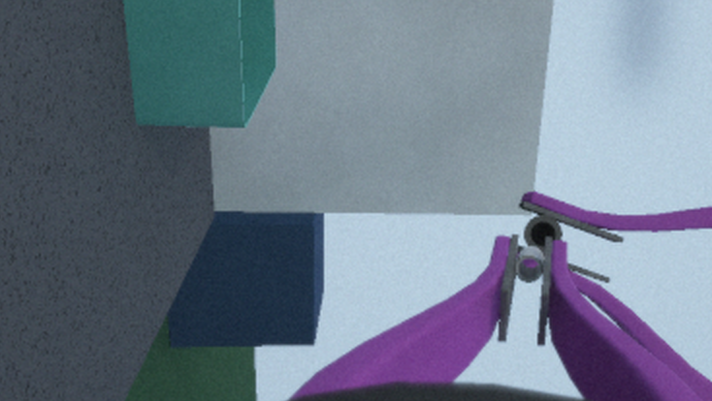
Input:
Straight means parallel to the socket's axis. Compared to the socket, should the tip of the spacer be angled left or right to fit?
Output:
Left.
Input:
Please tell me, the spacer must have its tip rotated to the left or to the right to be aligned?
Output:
To the left.
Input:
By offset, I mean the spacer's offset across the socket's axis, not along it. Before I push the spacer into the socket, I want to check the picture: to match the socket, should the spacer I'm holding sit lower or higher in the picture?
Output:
higher
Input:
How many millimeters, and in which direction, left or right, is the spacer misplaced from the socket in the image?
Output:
4 mm, left
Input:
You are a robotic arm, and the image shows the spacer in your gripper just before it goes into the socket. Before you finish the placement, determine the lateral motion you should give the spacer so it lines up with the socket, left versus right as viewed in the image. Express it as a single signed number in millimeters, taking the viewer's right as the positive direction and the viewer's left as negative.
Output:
+4 mm
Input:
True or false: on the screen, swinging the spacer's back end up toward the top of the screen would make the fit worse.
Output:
False
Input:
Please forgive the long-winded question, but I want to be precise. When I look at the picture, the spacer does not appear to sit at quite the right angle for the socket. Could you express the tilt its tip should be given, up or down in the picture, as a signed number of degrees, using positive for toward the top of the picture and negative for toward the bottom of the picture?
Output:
-4°
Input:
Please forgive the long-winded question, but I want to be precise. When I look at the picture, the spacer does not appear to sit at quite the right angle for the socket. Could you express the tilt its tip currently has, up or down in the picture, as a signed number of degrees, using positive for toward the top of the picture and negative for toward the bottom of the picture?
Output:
+4°
